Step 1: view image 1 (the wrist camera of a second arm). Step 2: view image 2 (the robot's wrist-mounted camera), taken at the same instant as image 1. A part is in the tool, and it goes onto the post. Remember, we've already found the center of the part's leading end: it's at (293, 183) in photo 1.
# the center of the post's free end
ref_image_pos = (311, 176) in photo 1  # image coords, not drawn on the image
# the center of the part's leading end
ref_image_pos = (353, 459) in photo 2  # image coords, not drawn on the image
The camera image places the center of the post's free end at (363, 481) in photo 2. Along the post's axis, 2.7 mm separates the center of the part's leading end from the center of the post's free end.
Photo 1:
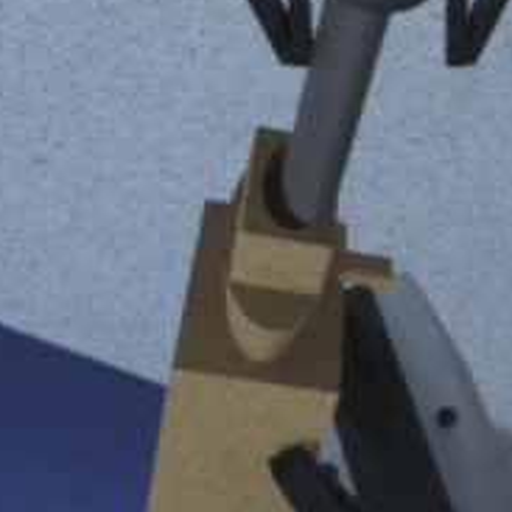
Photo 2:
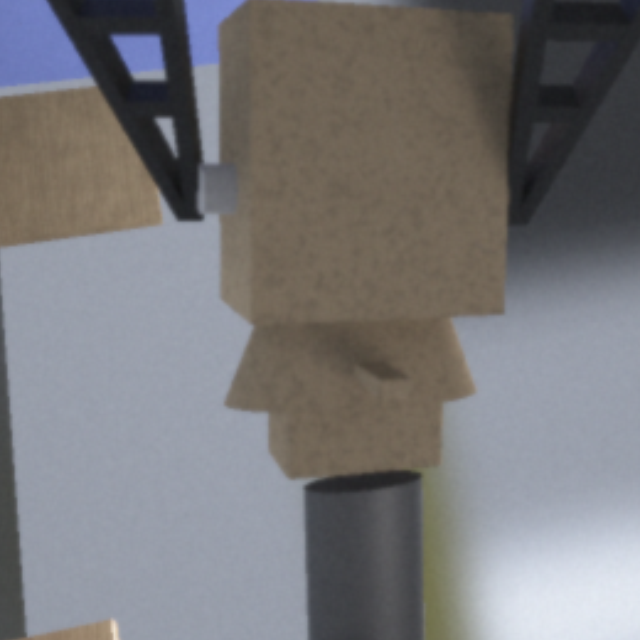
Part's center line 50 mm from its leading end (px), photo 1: (240, 399)
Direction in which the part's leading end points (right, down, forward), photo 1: [0.23, -0.74, -0.63]
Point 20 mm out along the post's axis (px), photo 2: (361, 342)
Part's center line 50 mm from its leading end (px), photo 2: (358, 103)
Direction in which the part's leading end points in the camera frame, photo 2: [-0.01, 0.99, 0.13]
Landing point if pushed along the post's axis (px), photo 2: (354, 477)
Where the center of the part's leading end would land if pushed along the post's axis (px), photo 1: (297, 169)
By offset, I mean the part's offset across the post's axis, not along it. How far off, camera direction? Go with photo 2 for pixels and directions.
2 mm too far from the camera.
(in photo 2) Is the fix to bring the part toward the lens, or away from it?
Toward the lens, 2 mm.
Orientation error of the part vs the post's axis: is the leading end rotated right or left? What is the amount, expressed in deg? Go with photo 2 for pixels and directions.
Left, 2 deg
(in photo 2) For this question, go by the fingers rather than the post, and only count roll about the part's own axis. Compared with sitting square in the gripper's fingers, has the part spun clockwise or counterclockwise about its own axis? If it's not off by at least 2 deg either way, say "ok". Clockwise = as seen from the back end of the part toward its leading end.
Counterclockwise
